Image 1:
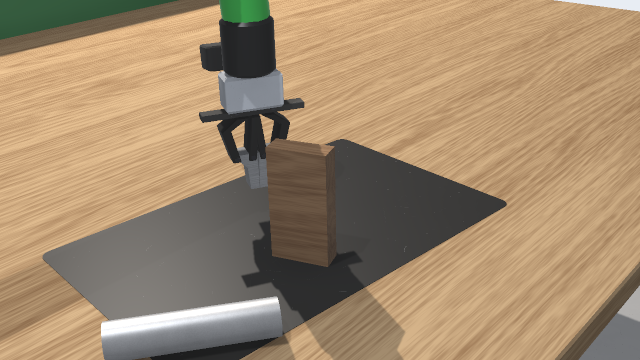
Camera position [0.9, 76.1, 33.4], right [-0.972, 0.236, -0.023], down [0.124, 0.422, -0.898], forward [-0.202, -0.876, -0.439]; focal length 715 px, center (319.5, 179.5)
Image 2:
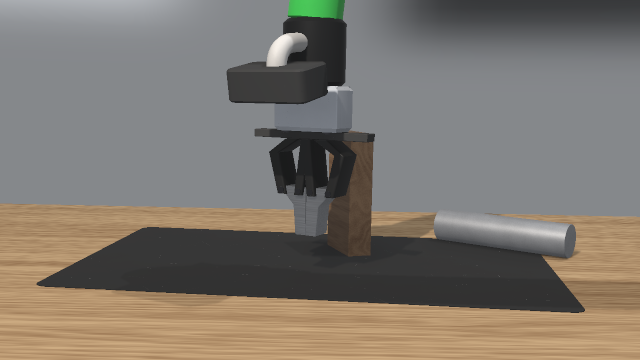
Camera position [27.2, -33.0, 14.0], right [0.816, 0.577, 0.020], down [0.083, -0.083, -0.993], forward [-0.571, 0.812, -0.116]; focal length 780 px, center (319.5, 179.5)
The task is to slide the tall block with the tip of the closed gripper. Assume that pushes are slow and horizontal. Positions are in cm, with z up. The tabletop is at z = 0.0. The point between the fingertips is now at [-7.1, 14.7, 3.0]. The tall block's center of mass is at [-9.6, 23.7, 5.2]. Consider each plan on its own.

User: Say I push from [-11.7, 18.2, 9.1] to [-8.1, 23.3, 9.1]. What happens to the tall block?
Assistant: It starts to tip over.

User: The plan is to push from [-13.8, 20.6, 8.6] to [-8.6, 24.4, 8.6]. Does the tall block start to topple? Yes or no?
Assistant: Yes

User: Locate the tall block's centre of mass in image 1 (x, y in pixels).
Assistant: [302, 203]

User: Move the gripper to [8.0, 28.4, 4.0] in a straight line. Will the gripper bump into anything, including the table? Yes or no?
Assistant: No
